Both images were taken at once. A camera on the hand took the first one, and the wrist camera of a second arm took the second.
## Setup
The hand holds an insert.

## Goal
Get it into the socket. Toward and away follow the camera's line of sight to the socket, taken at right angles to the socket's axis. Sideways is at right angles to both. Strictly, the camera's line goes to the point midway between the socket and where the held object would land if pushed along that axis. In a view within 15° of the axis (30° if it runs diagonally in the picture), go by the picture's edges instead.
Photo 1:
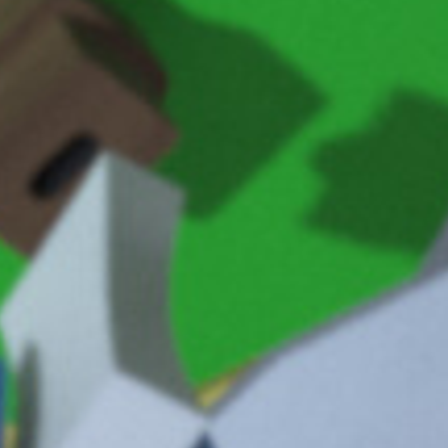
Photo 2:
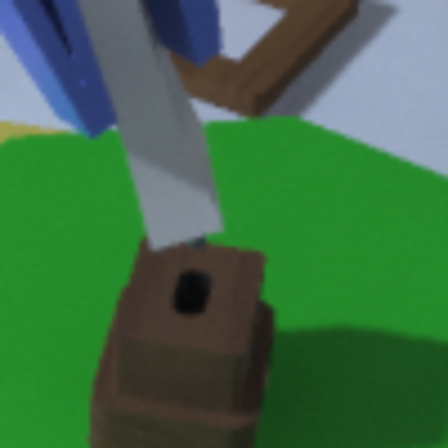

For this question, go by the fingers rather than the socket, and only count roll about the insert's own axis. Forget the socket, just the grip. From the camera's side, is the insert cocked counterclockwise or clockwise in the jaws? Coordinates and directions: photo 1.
clockwise

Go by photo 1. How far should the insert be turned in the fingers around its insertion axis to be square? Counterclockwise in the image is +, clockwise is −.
30.5°

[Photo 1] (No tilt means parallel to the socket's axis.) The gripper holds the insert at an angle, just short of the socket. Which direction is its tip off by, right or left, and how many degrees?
Right, 12.0 degrees

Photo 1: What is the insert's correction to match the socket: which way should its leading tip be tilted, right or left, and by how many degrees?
Left, 12.0 degrees

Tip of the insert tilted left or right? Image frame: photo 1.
Right

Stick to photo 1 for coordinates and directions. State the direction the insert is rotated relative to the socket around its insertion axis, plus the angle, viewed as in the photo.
counterclockwise, 15.5°

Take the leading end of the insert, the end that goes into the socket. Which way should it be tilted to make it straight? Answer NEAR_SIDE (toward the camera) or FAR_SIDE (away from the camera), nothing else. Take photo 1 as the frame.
NEAR_SIDE

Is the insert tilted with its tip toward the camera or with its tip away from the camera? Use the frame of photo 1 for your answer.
It's tilted 16.3° with its tip away from the camera.
